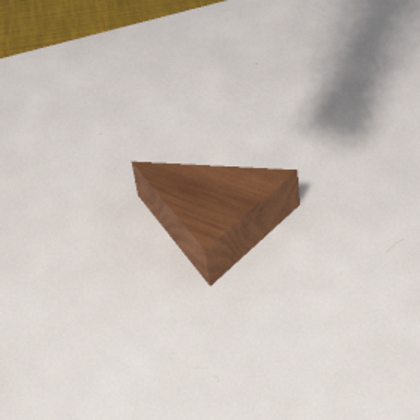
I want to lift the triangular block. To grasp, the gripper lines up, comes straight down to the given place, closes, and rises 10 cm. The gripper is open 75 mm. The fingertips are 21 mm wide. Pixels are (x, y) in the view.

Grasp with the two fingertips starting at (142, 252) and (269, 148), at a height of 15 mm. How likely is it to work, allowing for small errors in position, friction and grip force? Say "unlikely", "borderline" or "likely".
borderline
